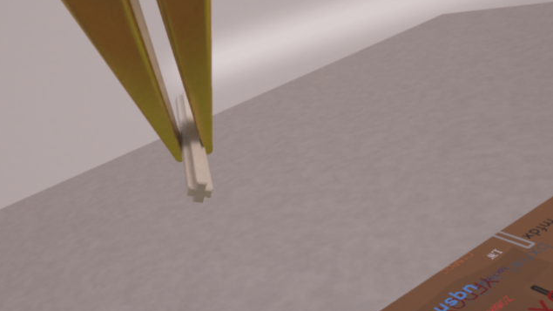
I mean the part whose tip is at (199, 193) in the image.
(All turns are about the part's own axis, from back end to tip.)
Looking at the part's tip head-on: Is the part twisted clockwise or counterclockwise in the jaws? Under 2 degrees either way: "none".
clockwise
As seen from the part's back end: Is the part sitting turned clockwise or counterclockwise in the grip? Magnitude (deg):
26 degrees counterclockwise
